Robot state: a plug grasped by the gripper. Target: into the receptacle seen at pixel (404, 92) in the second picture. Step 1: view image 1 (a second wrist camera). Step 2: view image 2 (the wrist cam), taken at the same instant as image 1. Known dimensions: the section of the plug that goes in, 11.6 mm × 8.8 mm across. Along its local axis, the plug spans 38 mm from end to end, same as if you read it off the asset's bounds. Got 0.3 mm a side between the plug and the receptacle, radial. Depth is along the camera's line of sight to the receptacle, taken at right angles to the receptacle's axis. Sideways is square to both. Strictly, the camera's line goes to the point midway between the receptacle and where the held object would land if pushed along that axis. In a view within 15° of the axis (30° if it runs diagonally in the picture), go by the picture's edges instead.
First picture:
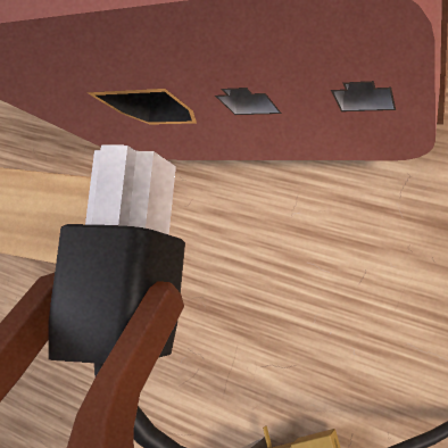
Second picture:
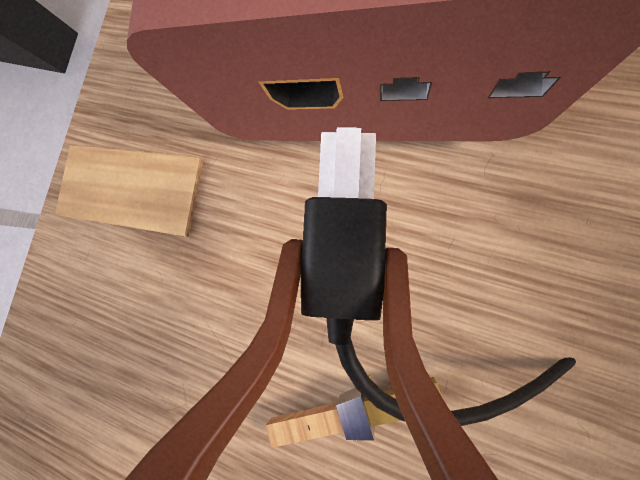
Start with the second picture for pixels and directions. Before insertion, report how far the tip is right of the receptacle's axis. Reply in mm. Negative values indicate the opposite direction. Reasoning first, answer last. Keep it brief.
Tip at (348, 138), receptacle at (404, 92)
Gap along the axis ≈ 20.5 mm
Pushed straight in, it lands at (355, 52)
Its miss has a component of 51.6 px left
Scale that way ≈ 4.05 px/mm
Offset = 51.6 / 4.05 = 12.7 mm
Final answer: -12.7
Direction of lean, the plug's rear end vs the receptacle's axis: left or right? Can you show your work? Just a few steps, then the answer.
Tip at (348, 138)
30 mm back along its center line: (342, 273)
If it were straight, that would be at (335, 272)
The difference has a component of 6.4 px right
At about 4.63 px/mm, that's 6.4 / 4.63 = 1.4 mm
Its rear end leans asin(1.4 / 30) = 3° that way, so its tip points left
Final answer: Right
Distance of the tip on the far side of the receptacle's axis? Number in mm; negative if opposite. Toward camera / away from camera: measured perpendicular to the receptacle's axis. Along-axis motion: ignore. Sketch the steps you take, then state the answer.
The second picture: tip at (348, 138), receptacle at (404, 92)
The first picture: tip at (137, 157), receptacle at (249, 104)
Let g be the gap along the axis, d the offset away from the second picture's camera, and s the offset to the right in the second picture
s ≈ -12.7 mm
In the second picture it looks 8.8 mm out along the axis: 0.85 g + 0.52 d + 0.04 s = 8.8
In the first picture it looks -19.0 mm across the axis (right is positive): 0.53 d + 0.85 s = -19.0
Solving: g = 20.4 mm, d = -15.5 mm
Final answer: -15.5
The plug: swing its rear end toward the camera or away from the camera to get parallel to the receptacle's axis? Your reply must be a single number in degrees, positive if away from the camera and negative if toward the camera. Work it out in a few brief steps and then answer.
If it were straight, the plug would be seen about 66° from end-on
It's seen about 66° from end-on
Its rear end leans 66 - 66 = 0°
Final answer: 0
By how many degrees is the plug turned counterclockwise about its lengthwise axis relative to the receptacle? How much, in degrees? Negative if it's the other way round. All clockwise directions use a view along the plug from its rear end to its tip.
-9
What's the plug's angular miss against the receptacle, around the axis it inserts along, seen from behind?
9 degrees clockwise
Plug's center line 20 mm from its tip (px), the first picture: (125, 258)
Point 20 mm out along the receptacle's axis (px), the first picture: (238, 185)
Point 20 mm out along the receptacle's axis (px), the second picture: (399, 163)
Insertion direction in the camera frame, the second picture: [0.10, -0.99, 0.07]
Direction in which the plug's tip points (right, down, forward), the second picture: [0.05, -1.00, 0.08]
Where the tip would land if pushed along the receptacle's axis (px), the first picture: (152, 59)
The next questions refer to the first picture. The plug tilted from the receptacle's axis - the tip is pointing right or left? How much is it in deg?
2 degrees left
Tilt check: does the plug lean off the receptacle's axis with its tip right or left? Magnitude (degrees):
2 degrees left
